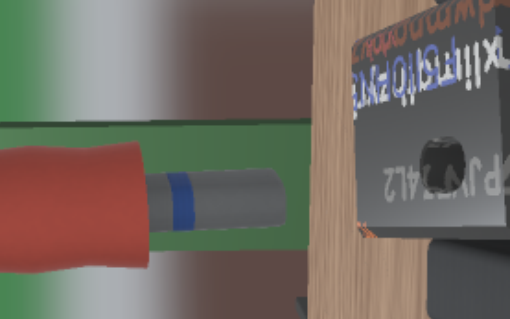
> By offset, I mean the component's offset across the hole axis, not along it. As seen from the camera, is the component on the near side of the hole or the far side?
near
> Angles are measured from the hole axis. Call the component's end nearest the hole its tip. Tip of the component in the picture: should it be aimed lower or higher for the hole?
lower
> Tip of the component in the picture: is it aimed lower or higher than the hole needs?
higher
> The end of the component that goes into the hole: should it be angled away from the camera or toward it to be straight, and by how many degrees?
Away from the camera, 8.3°
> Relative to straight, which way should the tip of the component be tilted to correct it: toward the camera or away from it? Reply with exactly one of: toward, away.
away
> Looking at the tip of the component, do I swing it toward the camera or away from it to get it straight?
Away
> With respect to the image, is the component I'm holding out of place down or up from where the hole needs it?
down
